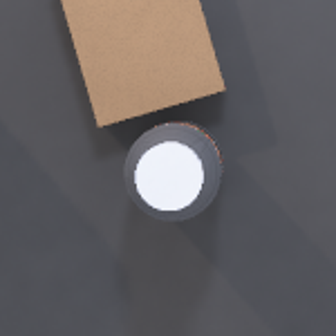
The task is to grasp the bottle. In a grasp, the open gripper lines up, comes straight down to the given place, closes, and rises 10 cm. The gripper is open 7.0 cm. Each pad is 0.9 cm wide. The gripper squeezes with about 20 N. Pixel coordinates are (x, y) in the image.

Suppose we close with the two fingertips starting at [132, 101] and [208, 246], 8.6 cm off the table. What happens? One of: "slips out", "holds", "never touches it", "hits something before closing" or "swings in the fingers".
holds
